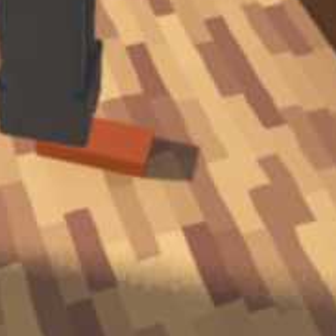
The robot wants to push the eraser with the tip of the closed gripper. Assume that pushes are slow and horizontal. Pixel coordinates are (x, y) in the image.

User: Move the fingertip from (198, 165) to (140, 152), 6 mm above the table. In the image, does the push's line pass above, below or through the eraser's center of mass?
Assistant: Through it

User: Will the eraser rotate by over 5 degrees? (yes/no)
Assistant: no
